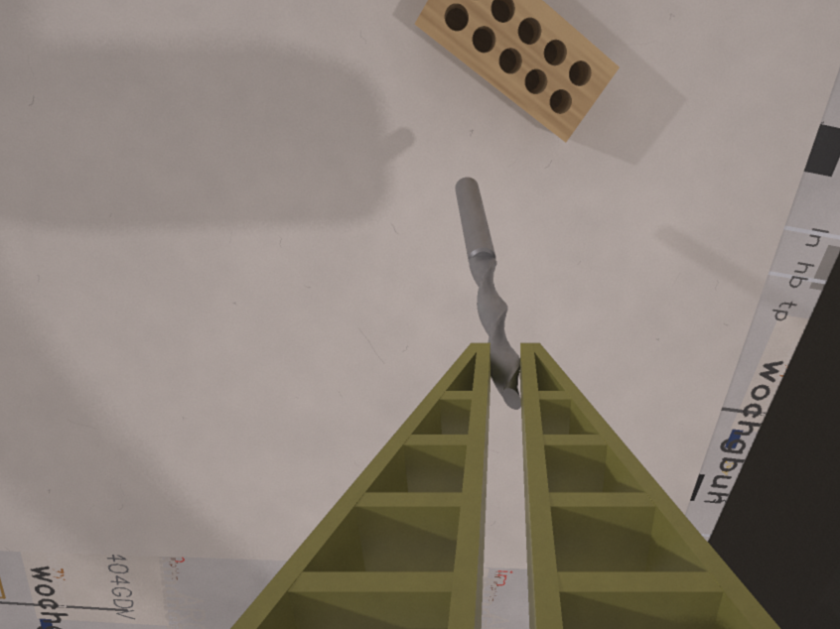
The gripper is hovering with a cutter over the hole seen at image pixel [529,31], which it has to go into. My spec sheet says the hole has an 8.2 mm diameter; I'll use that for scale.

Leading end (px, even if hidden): [466, 186]
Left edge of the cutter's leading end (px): [457, 187]
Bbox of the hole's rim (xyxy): [517, 17, 541, 44]
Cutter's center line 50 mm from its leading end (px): [486, 280]
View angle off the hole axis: 7°
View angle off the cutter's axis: 28°
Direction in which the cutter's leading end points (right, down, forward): [-0.15, -0.69, 0.70]

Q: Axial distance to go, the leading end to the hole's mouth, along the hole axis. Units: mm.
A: Hard to tell when looking along the axis: roughly 24 to 49 mm. A look from the side would settle it.
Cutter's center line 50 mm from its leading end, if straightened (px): [469, 227]
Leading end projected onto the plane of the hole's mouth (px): [465, 166]
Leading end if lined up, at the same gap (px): [544, 26]

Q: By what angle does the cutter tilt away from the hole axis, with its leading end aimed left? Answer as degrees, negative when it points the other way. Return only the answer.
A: +5

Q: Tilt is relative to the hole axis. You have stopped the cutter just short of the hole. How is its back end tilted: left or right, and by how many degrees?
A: Right, 5°

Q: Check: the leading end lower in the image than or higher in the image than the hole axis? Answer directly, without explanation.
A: Lower

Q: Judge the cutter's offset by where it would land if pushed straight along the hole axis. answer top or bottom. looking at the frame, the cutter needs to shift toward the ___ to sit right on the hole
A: top

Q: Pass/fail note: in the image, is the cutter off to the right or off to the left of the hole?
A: Off to the left

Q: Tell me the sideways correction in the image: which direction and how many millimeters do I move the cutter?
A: Right, 23.7 mm

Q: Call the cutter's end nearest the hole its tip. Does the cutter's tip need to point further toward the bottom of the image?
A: Yes

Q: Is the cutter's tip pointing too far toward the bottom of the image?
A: No
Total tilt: 18°
